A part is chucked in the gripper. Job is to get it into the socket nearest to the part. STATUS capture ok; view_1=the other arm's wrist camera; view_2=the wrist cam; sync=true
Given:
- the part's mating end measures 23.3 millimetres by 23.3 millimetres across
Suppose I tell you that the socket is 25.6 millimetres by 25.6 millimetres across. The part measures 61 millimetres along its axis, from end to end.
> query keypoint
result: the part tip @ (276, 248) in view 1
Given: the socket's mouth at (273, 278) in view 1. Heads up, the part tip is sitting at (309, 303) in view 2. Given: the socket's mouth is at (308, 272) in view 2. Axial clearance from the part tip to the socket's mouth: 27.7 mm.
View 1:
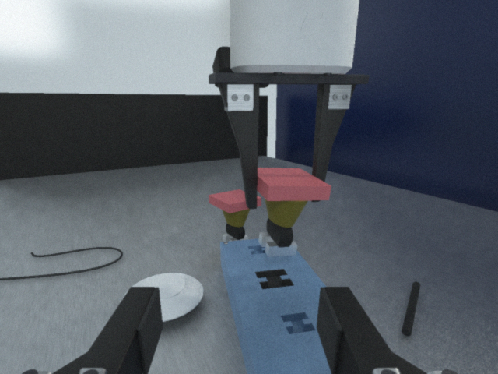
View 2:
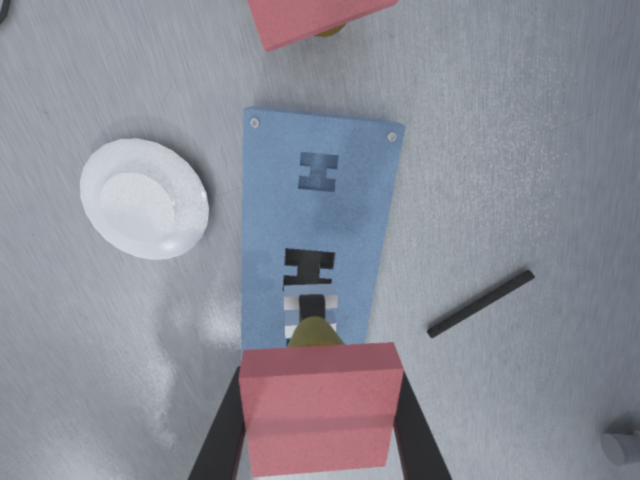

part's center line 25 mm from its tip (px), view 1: (280, 220)
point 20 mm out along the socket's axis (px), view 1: (274, 256)
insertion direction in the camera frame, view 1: [0.01, 0.96, 0.26]
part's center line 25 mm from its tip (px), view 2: (313, 342)
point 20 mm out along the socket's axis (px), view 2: (307, 292)
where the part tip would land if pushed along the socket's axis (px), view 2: (310, 274)
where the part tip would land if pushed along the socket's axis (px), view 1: (275, 279)

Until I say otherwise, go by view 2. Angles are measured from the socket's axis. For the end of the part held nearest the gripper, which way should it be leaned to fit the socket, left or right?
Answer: left

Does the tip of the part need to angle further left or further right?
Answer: Further right

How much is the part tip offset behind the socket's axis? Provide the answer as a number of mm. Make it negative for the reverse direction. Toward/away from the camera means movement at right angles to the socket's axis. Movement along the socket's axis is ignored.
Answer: +1.5

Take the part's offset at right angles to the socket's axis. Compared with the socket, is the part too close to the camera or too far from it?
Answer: Too far

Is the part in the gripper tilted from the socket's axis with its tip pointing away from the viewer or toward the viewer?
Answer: toward

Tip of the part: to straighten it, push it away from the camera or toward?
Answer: Away

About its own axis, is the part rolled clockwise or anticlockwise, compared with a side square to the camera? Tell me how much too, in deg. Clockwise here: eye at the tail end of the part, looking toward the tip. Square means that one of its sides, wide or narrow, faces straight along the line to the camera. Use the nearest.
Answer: 4 degrees clockwise

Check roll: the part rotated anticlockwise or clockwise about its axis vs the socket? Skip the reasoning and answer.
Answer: anticlockwise

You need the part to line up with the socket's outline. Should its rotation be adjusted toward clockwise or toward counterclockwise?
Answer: It should be adjusted toward clockwise.

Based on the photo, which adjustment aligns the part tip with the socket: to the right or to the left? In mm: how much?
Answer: 1.3 mm left
